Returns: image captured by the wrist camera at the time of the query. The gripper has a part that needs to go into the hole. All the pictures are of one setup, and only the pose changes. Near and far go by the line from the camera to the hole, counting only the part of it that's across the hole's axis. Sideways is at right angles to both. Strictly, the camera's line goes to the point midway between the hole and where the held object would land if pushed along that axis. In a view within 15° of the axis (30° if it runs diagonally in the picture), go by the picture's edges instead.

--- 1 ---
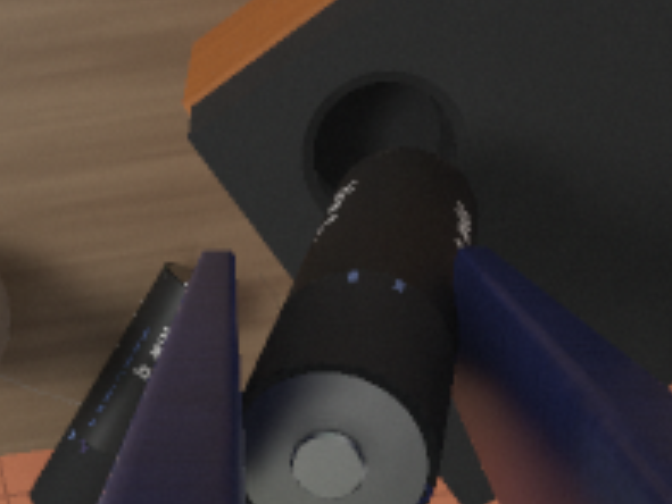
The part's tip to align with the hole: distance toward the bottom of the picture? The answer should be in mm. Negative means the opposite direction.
-4
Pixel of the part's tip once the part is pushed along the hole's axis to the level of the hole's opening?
(384, 181)
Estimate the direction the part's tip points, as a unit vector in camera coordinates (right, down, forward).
[0.21, -0.40, 0.89]

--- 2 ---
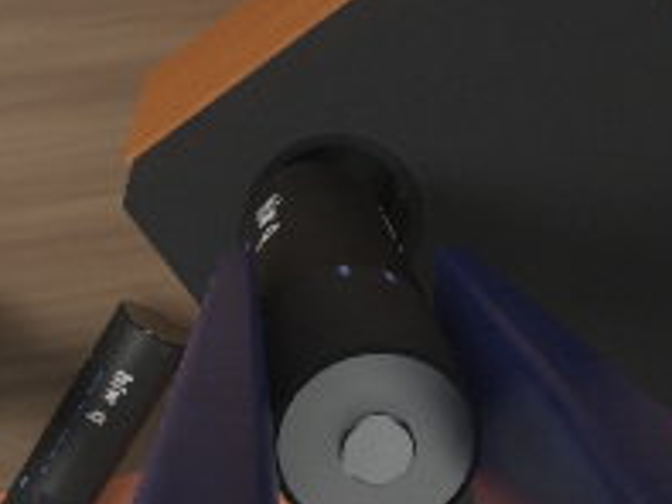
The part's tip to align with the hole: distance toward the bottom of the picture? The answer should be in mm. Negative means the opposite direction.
0
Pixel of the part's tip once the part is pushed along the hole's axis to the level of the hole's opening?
(308, 220)
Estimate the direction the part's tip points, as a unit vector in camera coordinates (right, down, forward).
[-0.02, -0.35, 0.93]

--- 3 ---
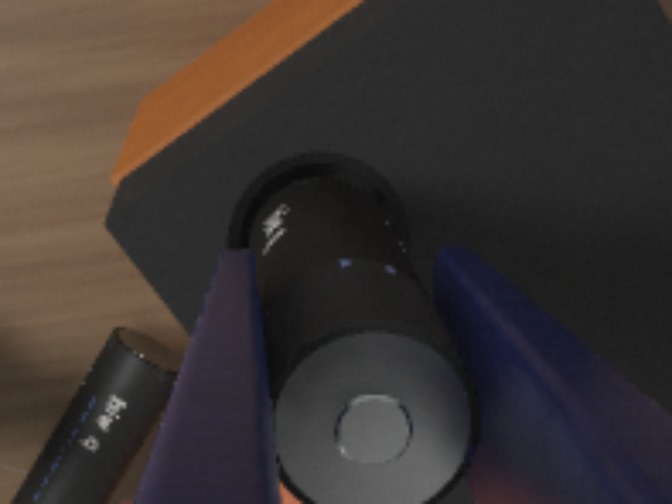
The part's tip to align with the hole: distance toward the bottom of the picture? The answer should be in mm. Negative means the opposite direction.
0
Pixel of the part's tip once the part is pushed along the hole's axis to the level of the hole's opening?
(318, 242)
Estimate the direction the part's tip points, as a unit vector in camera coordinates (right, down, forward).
[0.00, -0.30, 0.95]

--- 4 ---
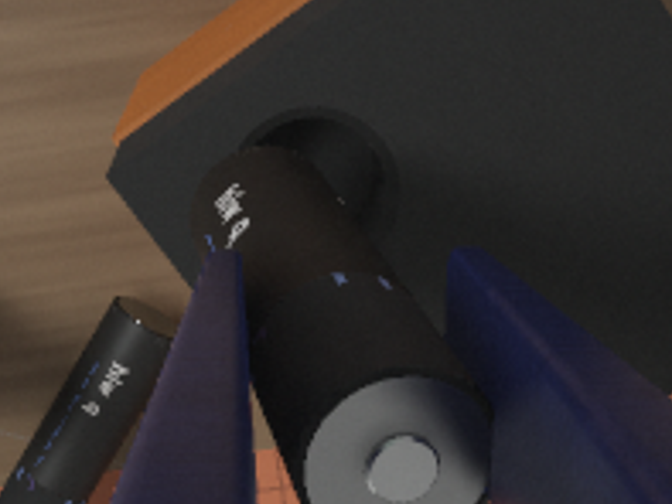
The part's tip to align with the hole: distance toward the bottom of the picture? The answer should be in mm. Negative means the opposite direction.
0
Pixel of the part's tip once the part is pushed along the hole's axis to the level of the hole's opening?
(258, 195)
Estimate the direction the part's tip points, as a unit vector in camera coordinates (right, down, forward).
[-0.15, -0.41, 0.90]

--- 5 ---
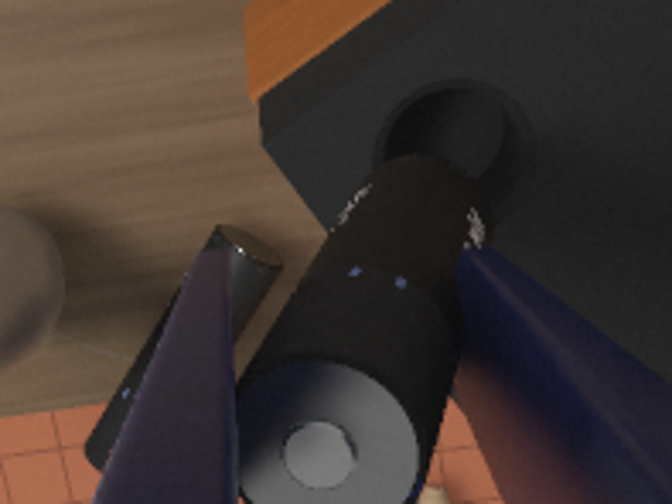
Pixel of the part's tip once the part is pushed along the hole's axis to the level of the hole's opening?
(396, 166)
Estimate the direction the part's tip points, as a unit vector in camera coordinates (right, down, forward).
[0.26, -0.37, 0.89]

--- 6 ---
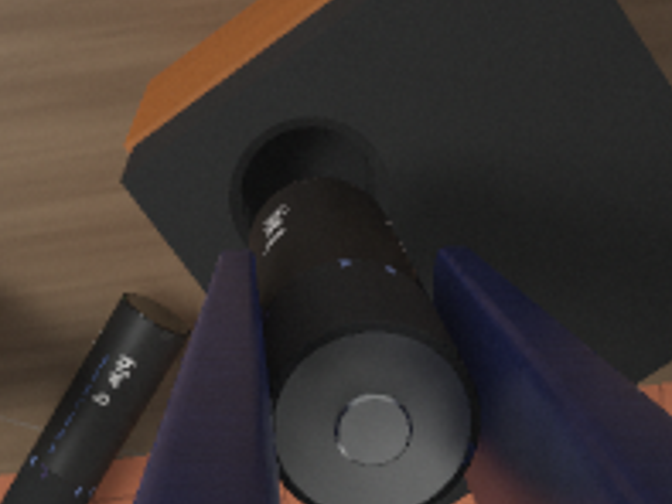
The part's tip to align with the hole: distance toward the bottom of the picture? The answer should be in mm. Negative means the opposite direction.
-1
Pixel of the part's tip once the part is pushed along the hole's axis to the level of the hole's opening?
(307, 202)
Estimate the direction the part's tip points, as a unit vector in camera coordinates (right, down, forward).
[0.00, -0.30, 0.95]

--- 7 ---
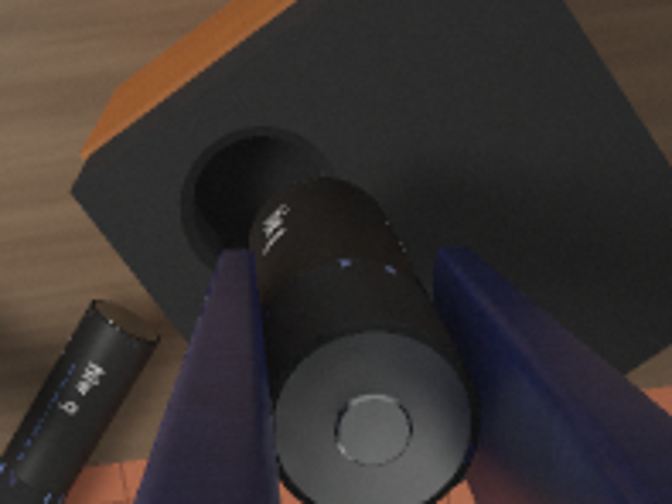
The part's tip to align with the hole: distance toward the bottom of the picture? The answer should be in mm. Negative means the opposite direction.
0
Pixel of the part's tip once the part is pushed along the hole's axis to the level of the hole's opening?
(308, 205)
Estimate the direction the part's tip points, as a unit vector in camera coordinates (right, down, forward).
[0.00, -0.30, 0.95]

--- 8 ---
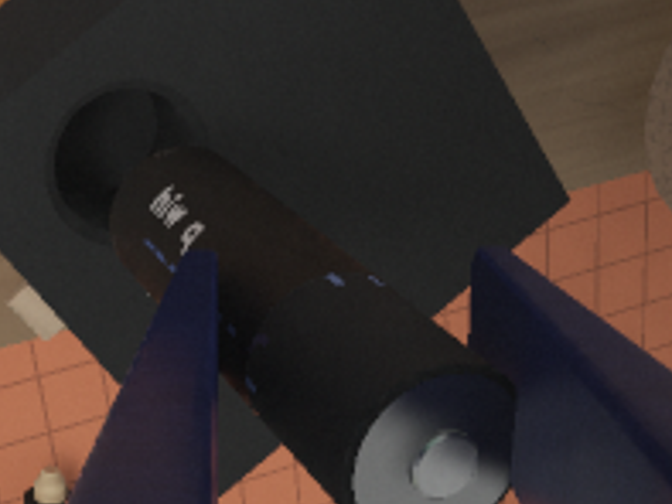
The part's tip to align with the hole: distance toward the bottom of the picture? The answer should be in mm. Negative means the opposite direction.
-1
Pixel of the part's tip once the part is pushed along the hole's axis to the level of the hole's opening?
(130, 170)
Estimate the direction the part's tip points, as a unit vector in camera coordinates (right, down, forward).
[-0.37, -0.40, 0.84]
